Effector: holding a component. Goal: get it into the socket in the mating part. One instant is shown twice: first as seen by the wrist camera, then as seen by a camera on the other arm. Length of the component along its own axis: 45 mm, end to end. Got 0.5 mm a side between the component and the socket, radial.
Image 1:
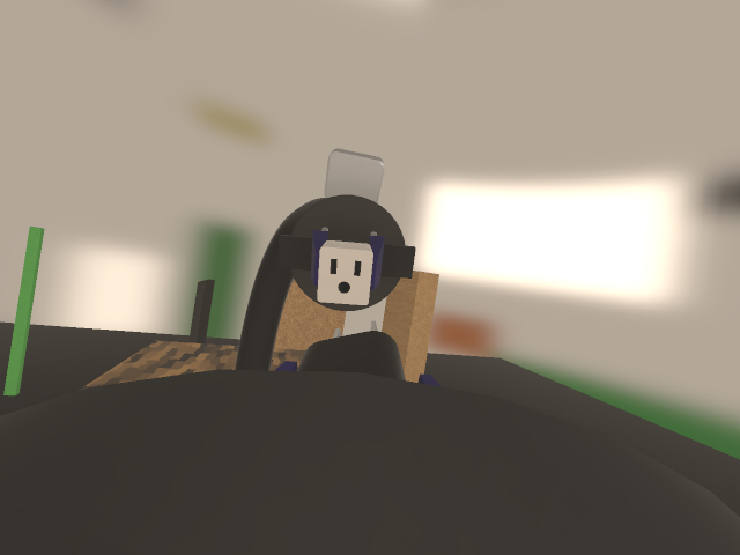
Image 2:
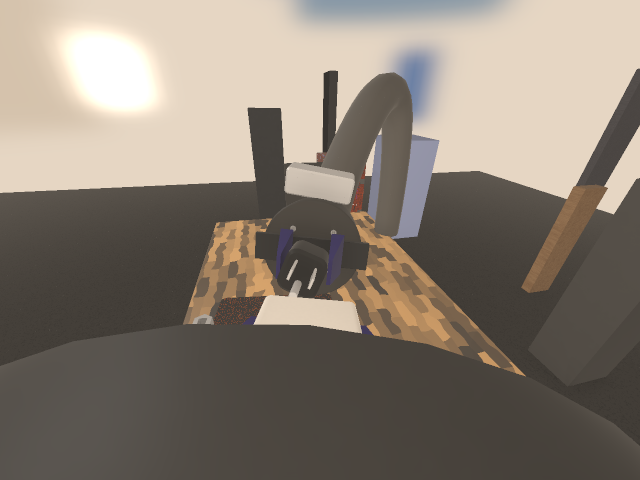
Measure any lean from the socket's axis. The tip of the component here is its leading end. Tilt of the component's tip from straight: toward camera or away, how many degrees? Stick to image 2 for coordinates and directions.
Toward, 2°

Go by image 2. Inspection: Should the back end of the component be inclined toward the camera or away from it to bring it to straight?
The back end should be inclined 2° toward the camera.

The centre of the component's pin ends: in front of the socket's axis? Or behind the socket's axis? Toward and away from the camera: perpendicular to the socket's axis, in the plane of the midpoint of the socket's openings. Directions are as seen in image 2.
Behind

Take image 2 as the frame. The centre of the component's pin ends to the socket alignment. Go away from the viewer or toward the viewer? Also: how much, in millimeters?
10.6 mm toward

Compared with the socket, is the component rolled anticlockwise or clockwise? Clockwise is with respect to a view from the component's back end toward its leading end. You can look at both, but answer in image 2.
Anticlockwise

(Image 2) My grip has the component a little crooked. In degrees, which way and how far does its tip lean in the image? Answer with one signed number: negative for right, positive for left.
4°
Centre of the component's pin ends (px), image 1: (360, 345)
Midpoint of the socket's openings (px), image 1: (344, 276)
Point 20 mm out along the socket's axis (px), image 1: (343, 287)
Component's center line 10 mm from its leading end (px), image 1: (359, 360)
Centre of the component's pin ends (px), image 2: (296, 287)
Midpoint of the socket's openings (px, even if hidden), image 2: (307, 340)
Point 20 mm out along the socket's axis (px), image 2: (309, 307)
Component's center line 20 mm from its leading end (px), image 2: (301, 274)
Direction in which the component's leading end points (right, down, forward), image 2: [-0.07, 0.22, -0.97]
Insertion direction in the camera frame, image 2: [-0.01, 0.27, -0.96]
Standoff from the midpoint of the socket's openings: 56.4 mm
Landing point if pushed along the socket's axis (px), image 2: (279, 364)
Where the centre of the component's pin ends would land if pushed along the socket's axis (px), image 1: (358, 296)

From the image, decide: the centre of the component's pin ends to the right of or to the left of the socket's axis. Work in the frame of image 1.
Right

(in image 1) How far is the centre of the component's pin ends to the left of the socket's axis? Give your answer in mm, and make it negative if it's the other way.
-7.7
